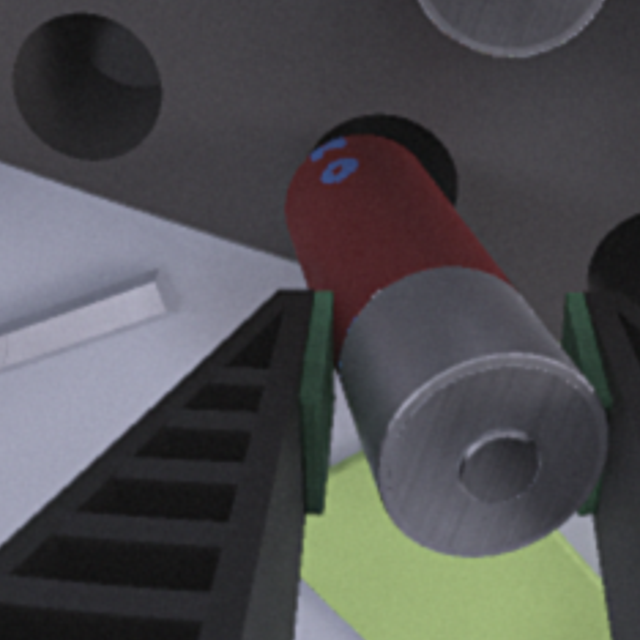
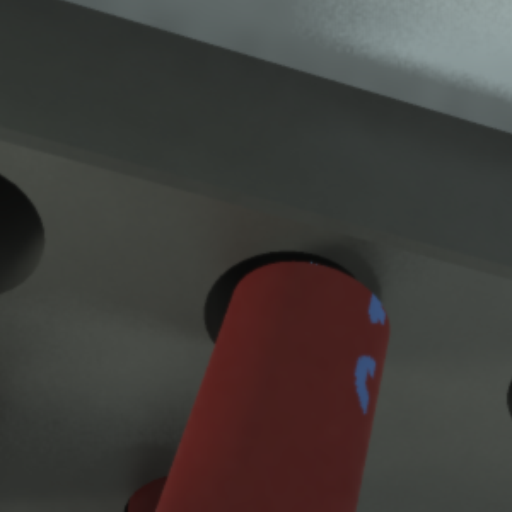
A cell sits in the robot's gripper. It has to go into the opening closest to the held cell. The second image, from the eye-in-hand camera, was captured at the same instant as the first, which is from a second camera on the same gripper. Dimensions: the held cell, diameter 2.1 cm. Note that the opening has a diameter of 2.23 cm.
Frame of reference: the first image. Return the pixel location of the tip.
x=358, y=205
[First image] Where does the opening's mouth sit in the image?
x=380, y=187
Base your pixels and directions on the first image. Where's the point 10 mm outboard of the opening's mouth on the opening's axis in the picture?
x=378, y=217
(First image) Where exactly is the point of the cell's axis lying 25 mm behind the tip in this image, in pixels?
x=393, y=271
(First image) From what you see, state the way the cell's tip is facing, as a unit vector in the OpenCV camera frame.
[-0.21, -0.20, 0.96]
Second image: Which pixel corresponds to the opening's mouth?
x=287, y=316
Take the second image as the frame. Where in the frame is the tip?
x=310, y=317
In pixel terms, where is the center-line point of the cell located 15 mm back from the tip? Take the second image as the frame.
x=284, y=411
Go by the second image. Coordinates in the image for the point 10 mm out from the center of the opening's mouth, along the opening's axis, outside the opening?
x=286, y=371
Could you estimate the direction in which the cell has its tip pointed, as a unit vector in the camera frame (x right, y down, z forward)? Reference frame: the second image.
[0.21, -0.59, 0.78]
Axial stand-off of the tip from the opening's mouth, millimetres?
2.4 mm
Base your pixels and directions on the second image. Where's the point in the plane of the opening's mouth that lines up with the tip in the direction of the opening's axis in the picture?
x=310, y=305
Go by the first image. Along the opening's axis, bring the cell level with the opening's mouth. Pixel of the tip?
x=359, y=198
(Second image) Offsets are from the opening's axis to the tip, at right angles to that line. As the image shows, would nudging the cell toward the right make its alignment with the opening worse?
Yes
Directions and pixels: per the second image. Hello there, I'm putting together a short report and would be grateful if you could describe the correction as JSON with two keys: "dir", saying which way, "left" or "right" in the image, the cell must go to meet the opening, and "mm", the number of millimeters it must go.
{"dir": "left", "mm": 3.0}
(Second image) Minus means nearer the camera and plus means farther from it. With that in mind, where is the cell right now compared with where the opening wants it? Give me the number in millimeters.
-1.9 mm
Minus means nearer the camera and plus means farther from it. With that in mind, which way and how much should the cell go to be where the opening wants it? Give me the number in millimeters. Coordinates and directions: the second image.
+1.9 mm
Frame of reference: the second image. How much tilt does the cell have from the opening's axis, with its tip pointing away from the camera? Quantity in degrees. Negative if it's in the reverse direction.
-6
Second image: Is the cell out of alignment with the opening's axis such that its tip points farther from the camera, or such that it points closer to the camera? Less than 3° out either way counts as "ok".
Closer
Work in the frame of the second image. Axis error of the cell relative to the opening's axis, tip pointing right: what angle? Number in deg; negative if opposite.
12
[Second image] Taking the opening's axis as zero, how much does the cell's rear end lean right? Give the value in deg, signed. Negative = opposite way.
-12
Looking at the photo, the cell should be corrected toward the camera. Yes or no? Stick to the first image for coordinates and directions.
Yes
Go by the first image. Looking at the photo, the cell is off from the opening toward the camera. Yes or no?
No
